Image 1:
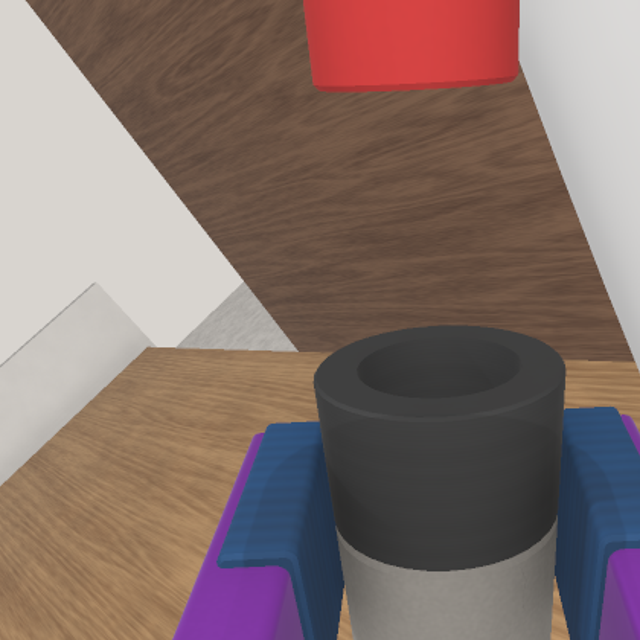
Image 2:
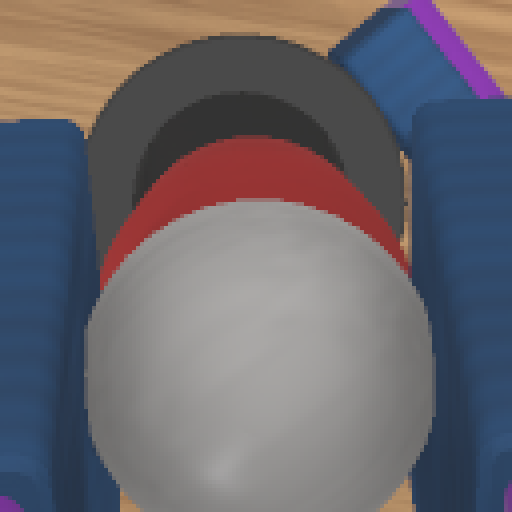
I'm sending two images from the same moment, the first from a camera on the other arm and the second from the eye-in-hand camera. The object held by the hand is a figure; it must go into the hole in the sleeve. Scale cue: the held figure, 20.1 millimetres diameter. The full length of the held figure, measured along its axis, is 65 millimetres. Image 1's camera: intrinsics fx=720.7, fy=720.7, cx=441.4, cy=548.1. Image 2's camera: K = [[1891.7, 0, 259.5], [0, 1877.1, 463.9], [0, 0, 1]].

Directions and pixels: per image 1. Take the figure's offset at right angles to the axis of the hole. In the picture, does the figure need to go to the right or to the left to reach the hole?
It needs to go to the right.
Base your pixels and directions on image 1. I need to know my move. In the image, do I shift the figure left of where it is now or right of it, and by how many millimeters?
Right of it, 0.9 mm
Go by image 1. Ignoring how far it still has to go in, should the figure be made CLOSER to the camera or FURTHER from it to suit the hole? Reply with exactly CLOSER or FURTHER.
FURTHER
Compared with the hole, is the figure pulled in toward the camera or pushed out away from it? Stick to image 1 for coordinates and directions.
Pulled in
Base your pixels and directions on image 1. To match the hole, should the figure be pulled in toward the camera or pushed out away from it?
Pushed out
